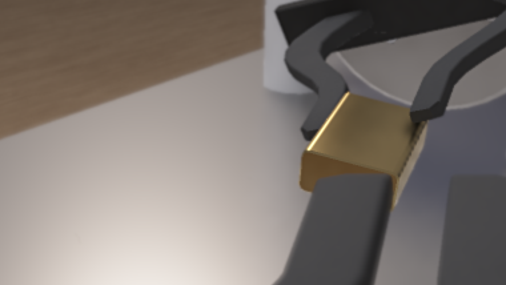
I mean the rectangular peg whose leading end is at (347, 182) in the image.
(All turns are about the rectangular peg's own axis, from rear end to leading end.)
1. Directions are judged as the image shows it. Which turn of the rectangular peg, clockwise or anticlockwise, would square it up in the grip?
Anticlockwise

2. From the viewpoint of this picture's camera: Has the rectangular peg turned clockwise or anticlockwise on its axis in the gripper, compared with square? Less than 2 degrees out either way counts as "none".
Clockwise

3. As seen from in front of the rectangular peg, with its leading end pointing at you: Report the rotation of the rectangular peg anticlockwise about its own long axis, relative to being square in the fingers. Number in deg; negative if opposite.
-27

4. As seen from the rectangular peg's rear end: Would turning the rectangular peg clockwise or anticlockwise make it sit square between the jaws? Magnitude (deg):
27 degrees clockwise
